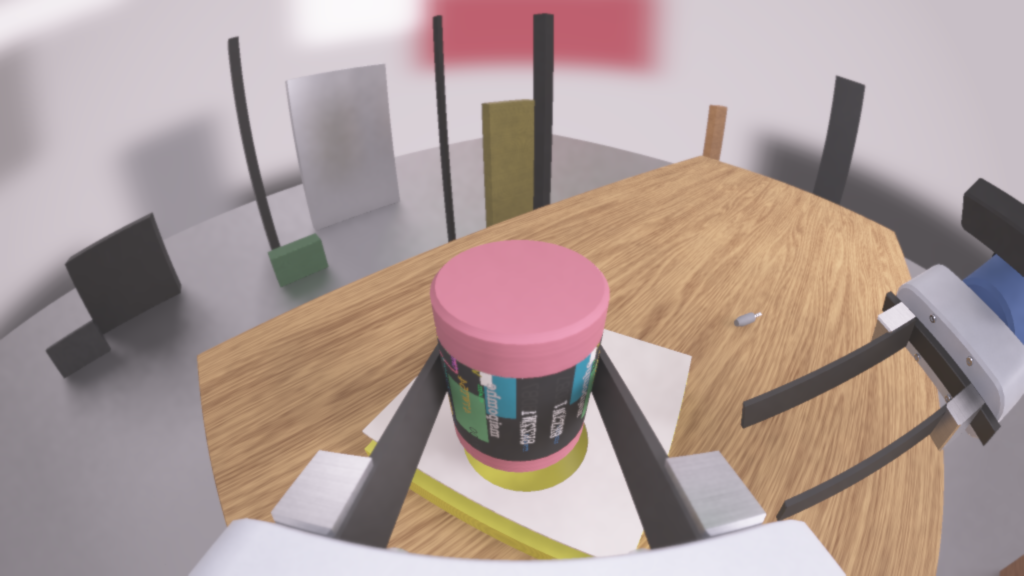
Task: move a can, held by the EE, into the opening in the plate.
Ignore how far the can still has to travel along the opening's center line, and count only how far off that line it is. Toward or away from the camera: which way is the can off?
Away from the camera
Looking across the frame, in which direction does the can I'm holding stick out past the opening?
To the left.
